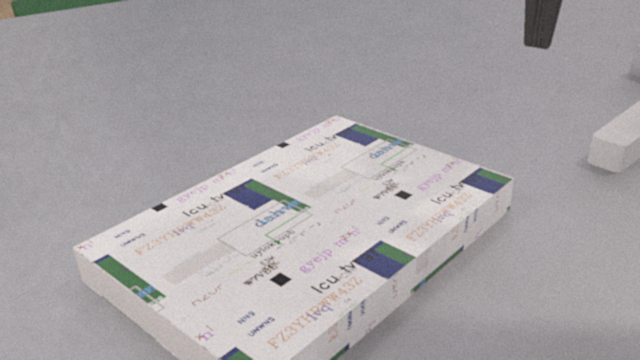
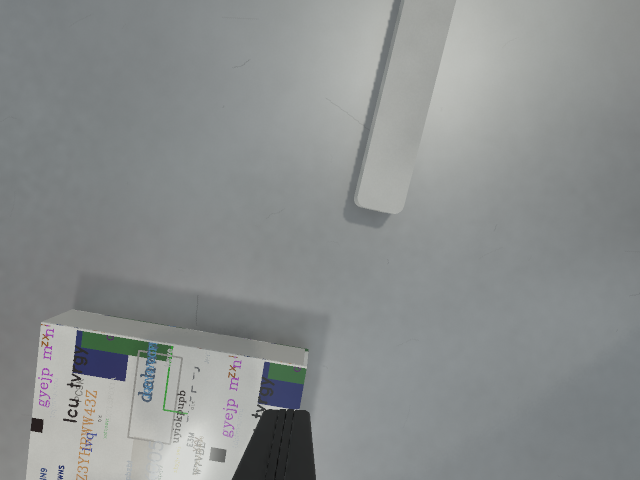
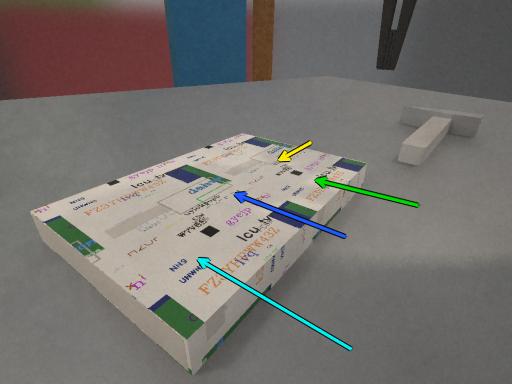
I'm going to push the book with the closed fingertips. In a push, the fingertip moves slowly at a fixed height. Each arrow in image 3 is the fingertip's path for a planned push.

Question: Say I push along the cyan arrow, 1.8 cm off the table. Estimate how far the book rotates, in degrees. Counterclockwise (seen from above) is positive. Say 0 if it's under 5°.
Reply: -14
